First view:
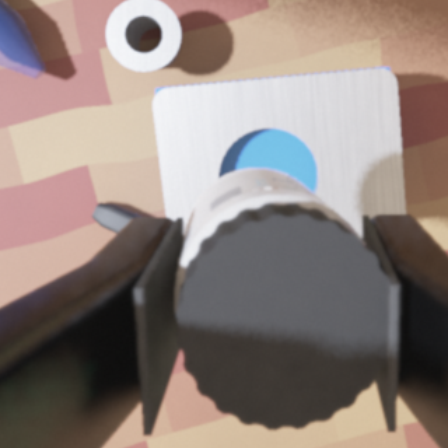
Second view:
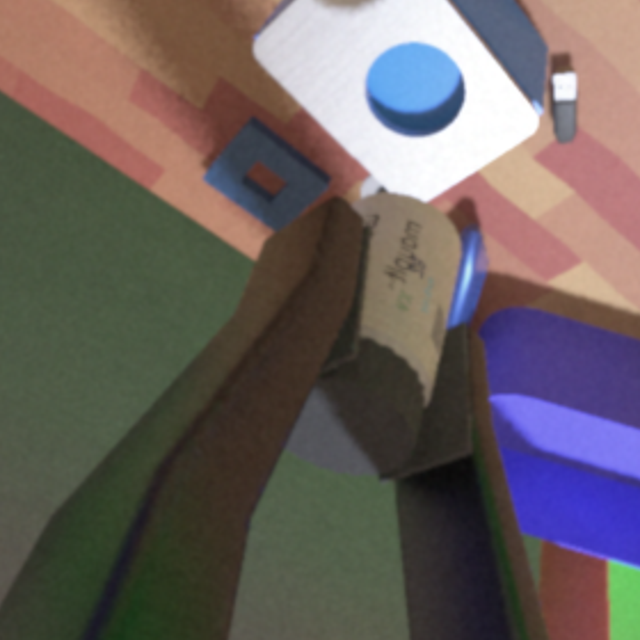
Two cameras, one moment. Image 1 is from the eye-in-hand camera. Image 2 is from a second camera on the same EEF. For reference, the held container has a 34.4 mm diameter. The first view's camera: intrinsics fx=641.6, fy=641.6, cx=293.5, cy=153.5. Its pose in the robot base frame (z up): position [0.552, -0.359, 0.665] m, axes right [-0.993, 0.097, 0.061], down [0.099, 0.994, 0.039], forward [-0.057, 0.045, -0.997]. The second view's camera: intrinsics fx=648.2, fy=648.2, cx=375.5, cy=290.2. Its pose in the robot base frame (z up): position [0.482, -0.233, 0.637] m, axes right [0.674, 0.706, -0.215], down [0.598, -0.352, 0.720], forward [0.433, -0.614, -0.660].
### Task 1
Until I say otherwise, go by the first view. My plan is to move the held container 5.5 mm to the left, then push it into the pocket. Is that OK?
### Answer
Not yet. That move goes the wrong way. Tilt the held container's back end 4° to the left and 3° toward the bottom of the picture, pivoting on its leading end. Shift the held container 5.5 mm to the right. Then push it straight in.
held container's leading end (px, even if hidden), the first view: (256, 236)
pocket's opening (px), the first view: (268, 177)
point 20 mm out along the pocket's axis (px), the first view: (270, 188)
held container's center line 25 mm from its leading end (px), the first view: (265, 261)
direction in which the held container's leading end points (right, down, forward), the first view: [-0.13, -0.08, 0.99]
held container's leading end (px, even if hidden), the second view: (399, 241)
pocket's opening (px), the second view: (415, 92)
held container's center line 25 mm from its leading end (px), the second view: (378, 303)
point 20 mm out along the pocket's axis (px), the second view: (408, 120)
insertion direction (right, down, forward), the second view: [0.15, -0.68, 0.72]
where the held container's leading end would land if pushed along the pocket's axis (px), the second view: (425, 103)
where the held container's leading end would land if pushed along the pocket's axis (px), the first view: (253, 180)
